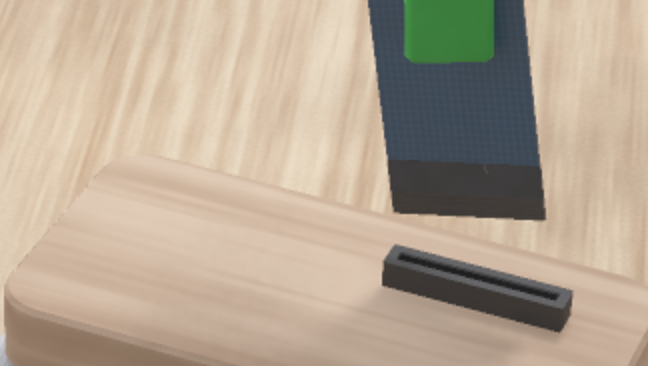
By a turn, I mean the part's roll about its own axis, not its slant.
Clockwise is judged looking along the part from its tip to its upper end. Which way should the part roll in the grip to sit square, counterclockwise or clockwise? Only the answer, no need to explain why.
clockwise

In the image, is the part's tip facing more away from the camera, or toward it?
away
